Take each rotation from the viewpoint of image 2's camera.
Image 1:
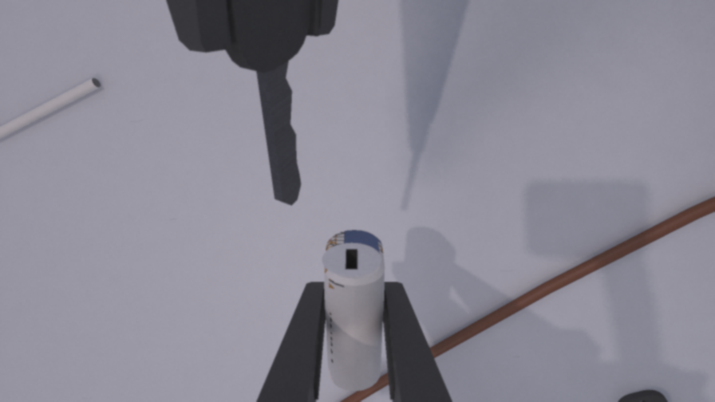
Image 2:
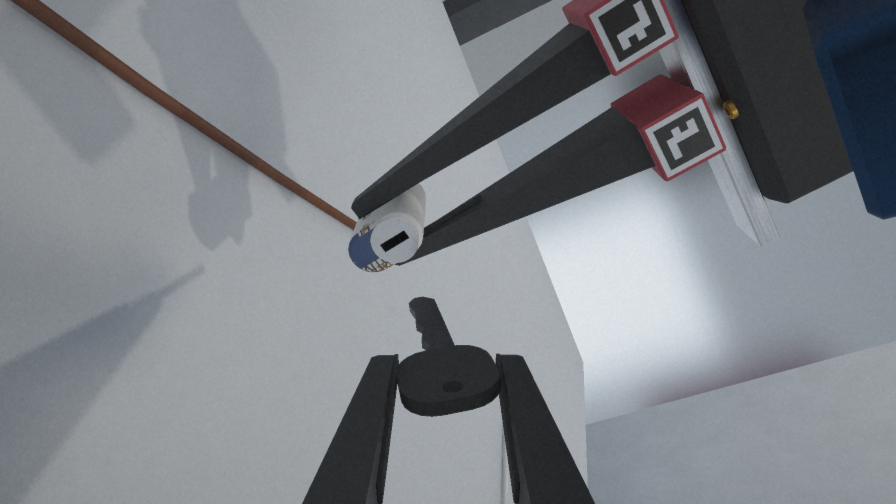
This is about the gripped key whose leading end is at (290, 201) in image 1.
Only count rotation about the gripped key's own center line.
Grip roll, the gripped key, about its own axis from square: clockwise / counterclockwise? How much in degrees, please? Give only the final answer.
counterclockwise, 5.6 degrees
